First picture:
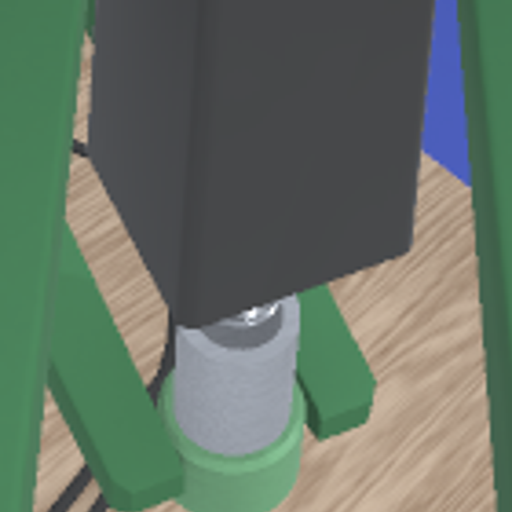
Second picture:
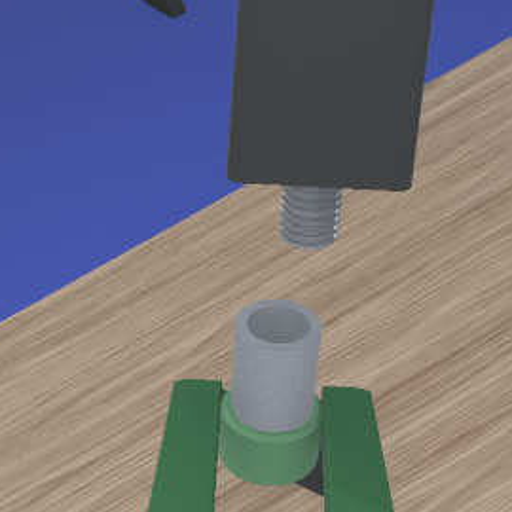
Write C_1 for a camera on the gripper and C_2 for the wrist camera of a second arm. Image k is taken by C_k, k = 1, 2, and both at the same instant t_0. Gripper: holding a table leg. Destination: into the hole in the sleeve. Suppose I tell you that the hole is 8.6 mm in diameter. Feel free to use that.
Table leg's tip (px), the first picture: (238, 293)
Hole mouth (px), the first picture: (239, 312)
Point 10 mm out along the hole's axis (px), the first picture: (244, 244)
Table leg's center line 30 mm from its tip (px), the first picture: (257, 60)
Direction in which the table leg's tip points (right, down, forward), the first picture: [-0.06, 0.80, 0.59]
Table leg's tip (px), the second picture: (308, 234)
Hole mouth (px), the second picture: (278, 324)
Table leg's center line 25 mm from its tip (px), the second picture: (325, 53)
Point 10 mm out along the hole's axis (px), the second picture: (283, 262)
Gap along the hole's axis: 11 mm
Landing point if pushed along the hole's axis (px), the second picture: (301, 302)
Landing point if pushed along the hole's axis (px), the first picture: (232, 368)
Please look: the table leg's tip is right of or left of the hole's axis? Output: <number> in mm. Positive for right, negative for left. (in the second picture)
+3
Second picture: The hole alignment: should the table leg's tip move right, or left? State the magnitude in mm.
Left, 3 mm
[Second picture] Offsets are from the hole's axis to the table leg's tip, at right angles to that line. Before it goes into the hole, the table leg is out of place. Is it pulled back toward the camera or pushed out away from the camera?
Pushed out
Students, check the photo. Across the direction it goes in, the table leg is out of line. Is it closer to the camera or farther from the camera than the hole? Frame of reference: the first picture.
Closer
